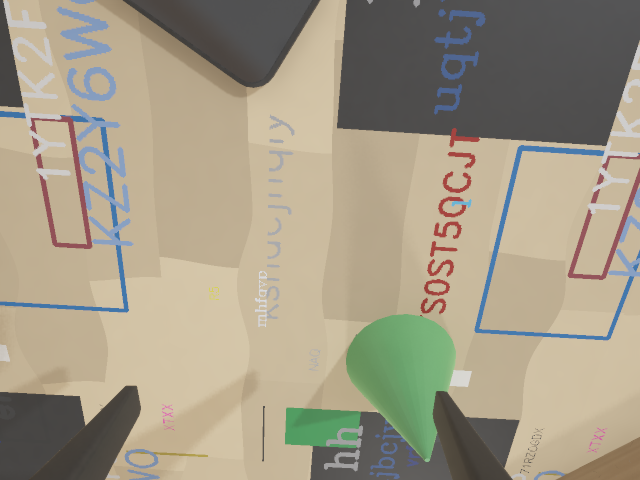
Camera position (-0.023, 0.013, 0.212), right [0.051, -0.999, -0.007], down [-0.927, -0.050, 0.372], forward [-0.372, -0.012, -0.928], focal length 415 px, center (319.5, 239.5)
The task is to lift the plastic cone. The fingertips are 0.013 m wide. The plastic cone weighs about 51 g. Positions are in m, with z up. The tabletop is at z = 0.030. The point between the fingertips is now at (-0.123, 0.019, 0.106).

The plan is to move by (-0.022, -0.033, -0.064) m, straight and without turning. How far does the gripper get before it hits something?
All the way

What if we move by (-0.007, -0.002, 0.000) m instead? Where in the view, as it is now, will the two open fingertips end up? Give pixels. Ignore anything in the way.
(148, 414) and (437, 419)

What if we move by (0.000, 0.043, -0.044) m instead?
(79, 317) and (306, 321)
